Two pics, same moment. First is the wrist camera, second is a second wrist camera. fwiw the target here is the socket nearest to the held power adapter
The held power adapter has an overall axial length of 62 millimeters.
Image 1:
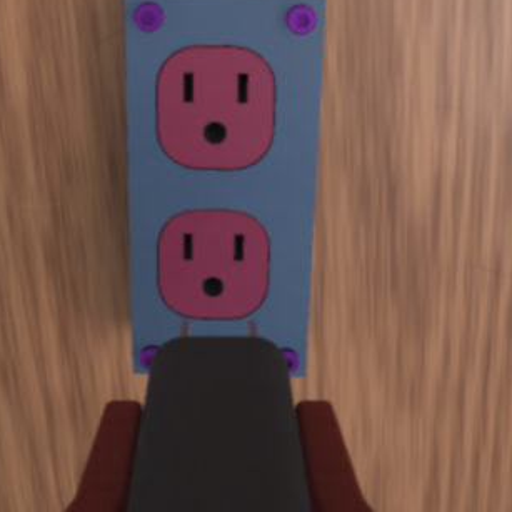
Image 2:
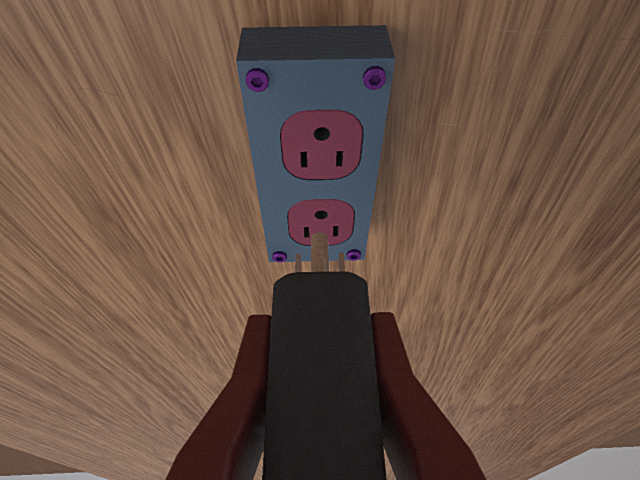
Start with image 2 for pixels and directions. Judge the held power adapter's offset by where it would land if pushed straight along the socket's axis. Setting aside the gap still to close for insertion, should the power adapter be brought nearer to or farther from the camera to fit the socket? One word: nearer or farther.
nearer

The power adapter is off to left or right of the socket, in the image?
Left

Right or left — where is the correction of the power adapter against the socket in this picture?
Right

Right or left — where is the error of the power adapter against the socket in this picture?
Left
